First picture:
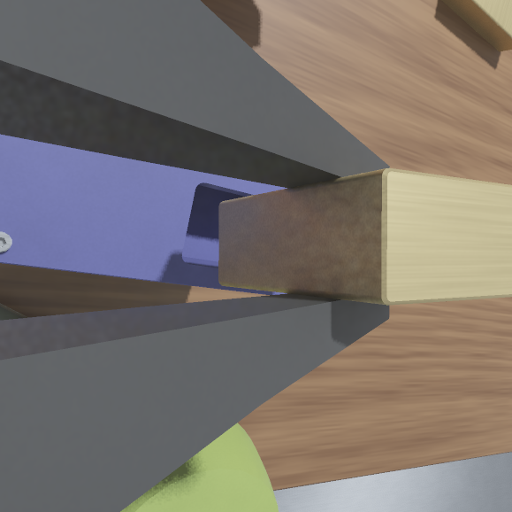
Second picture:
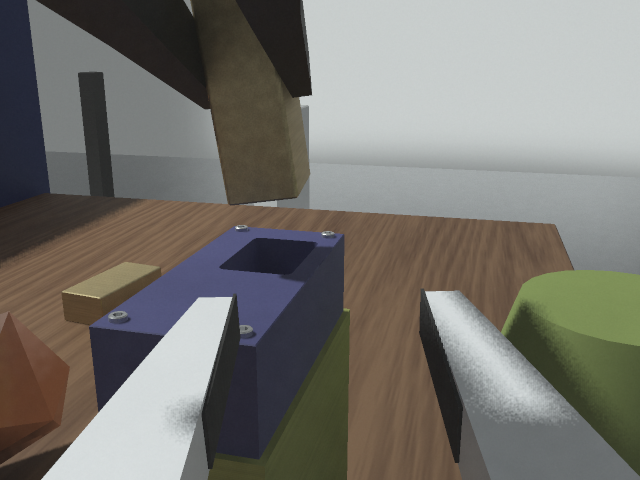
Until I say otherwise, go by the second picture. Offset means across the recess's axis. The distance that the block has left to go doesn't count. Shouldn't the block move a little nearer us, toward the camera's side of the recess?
No
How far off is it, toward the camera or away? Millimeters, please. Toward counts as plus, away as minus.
+1 mm
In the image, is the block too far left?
No
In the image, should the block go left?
Yes
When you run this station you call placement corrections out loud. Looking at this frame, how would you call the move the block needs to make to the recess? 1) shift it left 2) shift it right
1
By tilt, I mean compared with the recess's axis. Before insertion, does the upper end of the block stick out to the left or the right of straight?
left
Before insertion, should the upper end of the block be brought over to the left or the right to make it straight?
right
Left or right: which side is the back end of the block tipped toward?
Left
